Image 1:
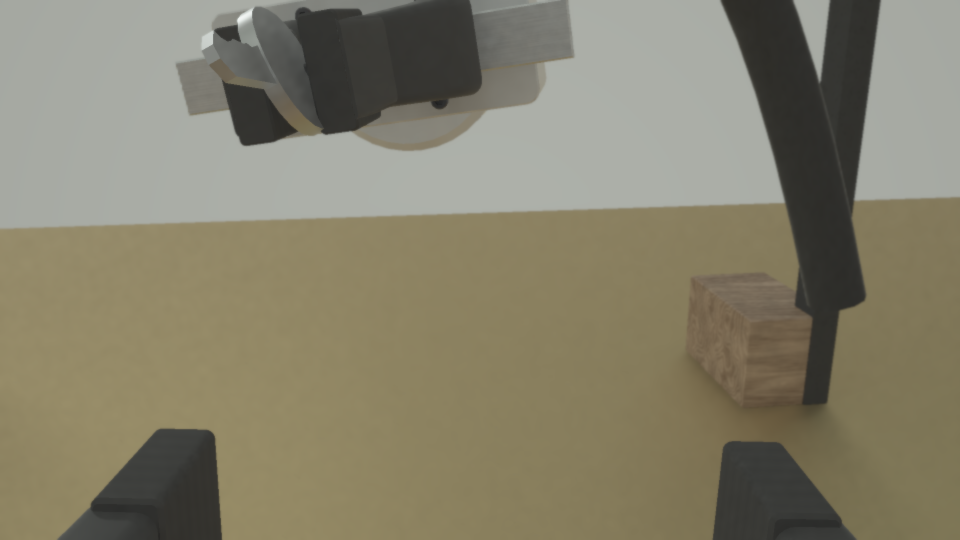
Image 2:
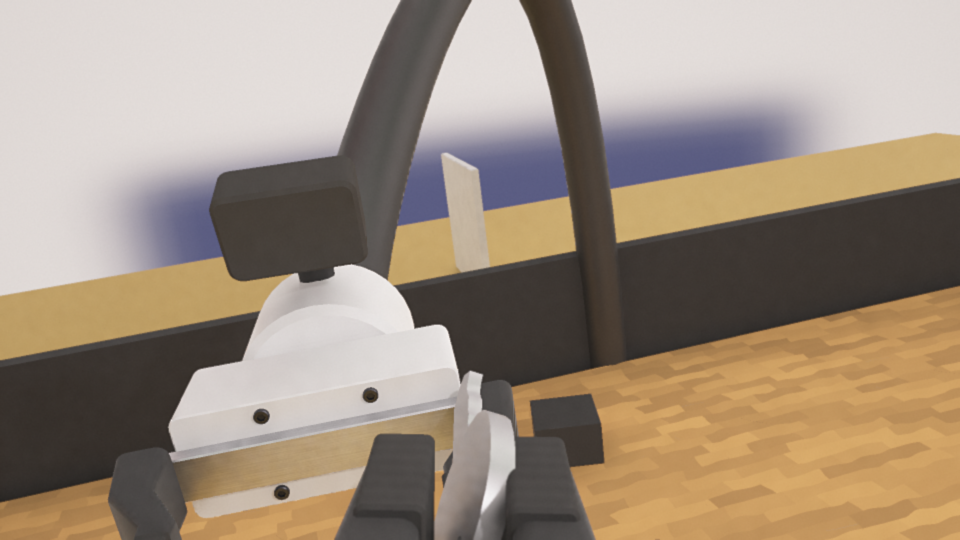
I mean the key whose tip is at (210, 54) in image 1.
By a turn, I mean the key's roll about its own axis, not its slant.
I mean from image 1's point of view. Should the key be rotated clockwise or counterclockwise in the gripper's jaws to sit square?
Clockwise
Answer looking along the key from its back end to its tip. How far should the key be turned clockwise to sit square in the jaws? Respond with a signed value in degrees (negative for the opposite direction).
-19
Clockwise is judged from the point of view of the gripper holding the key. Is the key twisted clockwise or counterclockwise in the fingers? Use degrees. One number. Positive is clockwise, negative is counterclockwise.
19
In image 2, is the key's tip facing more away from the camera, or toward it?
Away
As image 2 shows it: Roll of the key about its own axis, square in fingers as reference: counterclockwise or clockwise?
Clockwise
